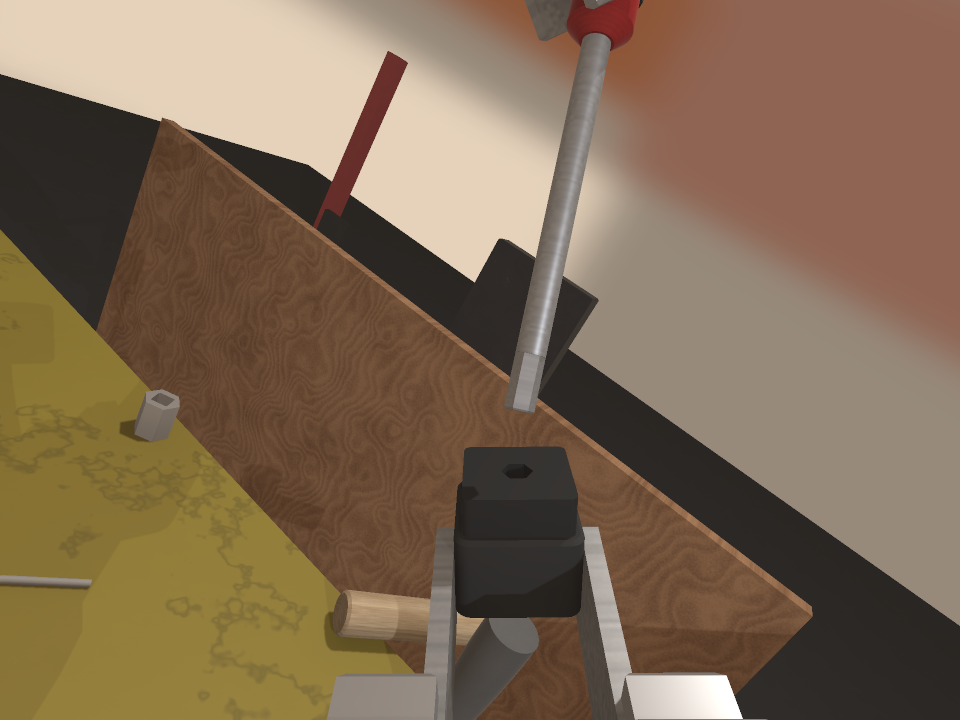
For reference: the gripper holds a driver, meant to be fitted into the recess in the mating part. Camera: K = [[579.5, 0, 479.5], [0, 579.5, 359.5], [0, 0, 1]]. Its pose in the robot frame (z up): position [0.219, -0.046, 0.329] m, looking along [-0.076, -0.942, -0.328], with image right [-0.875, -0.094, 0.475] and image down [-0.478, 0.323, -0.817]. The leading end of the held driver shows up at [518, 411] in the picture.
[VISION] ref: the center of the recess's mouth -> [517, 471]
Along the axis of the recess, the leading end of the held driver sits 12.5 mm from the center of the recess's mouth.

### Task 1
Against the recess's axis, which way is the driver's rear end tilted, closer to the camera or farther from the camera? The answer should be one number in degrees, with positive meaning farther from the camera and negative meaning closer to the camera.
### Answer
+25.3

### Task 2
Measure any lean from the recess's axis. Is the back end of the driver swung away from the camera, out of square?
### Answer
Yes

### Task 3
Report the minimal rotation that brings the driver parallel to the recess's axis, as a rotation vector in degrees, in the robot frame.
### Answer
[-22, 11, 12]

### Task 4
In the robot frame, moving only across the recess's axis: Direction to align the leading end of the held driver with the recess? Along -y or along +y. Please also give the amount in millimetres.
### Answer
1.2 mm -y

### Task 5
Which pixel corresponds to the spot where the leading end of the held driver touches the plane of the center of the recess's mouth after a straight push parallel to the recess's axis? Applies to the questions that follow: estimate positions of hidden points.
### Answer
[517, 474]

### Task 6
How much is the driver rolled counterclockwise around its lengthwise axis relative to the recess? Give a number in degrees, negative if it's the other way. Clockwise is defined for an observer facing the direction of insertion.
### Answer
-0.5

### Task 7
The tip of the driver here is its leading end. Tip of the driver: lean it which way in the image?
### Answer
Right

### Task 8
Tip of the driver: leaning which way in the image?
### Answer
Left

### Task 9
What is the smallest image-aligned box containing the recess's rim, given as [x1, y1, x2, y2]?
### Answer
[501, 464, 532, 478]

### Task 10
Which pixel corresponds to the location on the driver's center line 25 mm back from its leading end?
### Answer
[547, 273]

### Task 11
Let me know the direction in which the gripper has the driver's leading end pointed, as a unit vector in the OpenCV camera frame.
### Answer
[-0.21, 0.97, -0.10]

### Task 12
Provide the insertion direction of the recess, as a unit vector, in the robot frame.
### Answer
[-0.48, 0.00, -0.87]

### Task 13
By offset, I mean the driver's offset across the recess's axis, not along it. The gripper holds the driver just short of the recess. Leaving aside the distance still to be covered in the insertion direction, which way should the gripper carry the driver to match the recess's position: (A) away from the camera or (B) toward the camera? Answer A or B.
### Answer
A

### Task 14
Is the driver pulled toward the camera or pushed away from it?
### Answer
pulled

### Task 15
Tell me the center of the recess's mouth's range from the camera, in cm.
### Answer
10.8 cm
